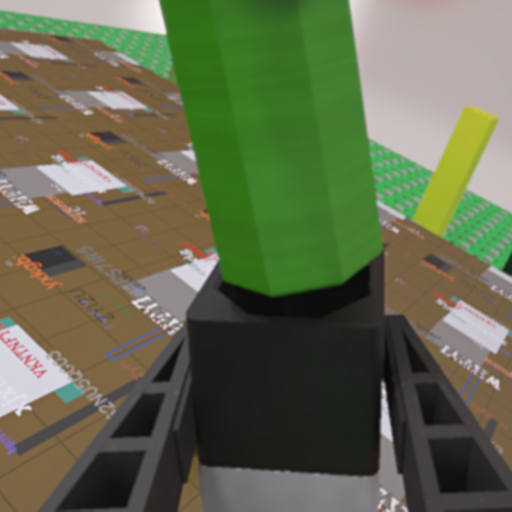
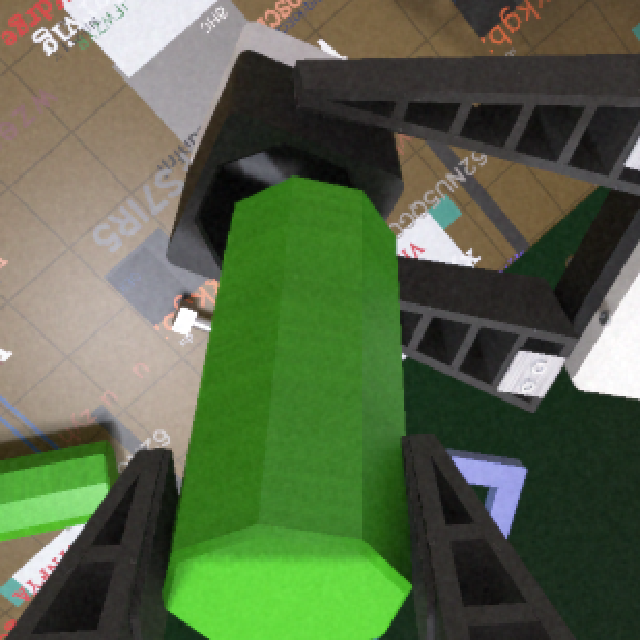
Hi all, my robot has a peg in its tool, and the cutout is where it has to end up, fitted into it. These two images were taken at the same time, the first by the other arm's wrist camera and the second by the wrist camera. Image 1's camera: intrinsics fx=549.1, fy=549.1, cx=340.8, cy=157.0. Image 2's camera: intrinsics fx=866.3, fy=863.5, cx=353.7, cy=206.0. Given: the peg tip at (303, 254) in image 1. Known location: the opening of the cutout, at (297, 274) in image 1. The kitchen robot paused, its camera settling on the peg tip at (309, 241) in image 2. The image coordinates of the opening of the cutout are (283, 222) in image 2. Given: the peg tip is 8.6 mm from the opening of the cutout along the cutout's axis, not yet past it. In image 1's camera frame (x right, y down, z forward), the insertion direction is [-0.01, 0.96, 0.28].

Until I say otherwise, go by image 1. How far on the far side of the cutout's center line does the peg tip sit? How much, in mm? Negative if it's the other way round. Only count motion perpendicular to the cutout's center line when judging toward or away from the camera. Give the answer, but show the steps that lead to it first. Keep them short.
Image 1: tip at (303, 254), cutout at (297, 274)
Image 2: tip at (309, 241), cutout at (283, 222)
Let g be the gap along the axis, d the offset away from image 1's camera, and s the offset to the right in image 1
s ≈ 1.6 mm
In image 1 it looks 4.6 mm out along the axis: 0.88 g + 0.47 d = 4.6
In image 2 it looks 6.4 mm across the axis (right is positive): -0.98 d + 0.21 s = 6.4
Solving: g = 8.5 mm, d = -6.2 mm
Answer: -6.2

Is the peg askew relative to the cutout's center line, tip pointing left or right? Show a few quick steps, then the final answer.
Tip at (303, 254)
50 mm back along its center line: (265, 50)
If it were straight, that would be at (300, 47)
The difference has a component of 34.6 px left
At about 4.58 px/mm, that's 34.6 / 4.58 = 7.6 mm
Its rear end leans asin(7.6 / 50) = 9° that way, so its tip points right
Answer: Right

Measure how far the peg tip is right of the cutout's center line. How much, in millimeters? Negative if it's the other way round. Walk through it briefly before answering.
Tip at (303, 254), cutout at (297, 274)
Gap along the axis ≈ 8.6 mm
Pushed straight in, it lands at (303, 286)
Its miss has a component of 6.4 px right
Scale that way ≈ 3.93 px/mm
Offset = 6.4 / 3.93 = 1.6 mm
Answer: 1.6
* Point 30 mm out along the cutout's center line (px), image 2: (279, 295)
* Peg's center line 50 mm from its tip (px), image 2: (297, 413)
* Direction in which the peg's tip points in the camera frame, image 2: [0.01, -0.62, 0.78]
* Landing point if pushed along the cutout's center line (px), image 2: (309, 222)
